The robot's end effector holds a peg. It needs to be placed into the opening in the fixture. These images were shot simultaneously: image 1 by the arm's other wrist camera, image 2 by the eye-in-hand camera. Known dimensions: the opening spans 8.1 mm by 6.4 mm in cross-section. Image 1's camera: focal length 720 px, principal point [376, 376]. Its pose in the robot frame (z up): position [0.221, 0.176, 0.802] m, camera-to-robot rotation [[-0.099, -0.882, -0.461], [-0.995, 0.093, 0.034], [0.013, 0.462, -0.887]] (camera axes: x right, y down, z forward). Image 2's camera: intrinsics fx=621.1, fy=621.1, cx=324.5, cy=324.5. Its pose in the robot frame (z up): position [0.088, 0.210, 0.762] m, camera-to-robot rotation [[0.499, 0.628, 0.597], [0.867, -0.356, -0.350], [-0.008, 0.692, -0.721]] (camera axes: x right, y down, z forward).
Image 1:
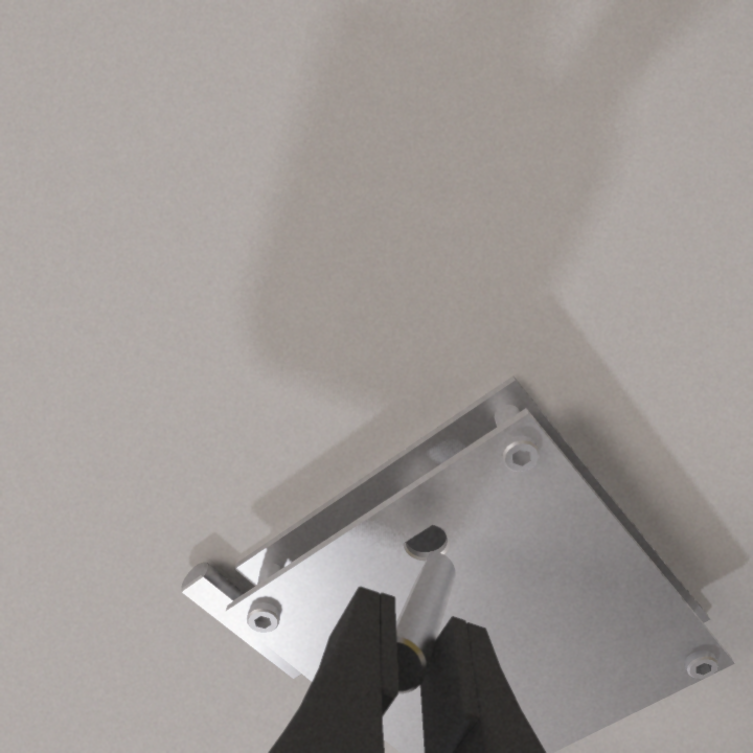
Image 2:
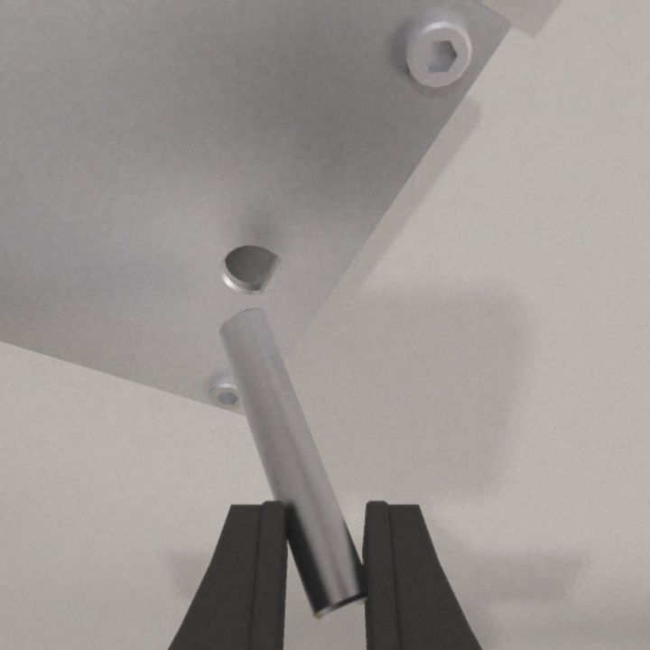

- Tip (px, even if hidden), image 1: [434, 571]
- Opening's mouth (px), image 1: [426, 542]
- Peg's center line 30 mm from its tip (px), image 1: [404, 646]
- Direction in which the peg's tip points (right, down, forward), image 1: [0.21, -0.08, 0.97]
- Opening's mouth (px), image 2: [252, 270]
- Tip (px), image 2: [246, 324]
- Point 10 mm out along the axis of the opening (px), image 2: [245, 320]
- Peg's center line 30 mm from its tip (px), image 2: [329, 551]
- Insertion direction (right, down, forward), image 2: [0.01, -0.69, 0.72]
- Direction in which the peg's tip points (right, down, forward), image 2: [-0.36, -0.80, 0.48]
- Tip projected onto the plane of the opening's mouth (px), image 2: [253, 278]
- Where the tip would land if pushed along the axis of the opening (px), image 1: [430, 537]
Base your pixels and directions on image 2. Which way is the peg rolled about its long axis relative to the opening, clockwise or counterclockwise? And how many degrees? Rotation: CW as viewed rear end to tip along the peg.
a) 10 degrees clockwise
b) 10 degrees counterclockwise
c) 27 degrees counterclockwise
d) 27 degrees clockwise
c
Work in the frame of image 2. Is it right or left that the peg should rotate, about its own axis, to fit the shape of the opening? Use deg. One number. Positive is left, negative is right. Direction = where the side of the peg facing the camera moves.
-27
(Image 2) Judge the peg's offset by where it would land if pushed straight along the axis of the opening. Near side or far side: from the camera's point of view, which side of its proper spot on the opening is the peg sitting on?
Far side
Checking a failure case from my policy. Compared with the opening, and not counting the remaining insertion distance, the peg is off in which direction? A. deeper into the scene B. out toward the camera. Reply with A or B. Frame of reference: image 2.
A
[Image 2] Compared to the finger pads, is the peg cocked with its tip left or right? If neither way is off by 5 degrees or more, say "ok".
Left
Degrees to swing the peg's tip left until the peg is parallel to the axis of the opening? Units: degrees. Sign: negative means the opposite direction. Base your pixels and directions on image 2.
-24
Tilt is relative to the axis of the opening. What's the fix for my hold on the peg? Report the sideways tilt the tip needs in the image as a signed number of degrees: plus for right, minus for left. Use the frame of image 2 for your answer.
24°
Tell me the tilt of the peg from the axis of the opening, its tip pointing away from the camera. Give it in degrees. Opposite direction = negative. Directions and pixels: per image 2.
-11
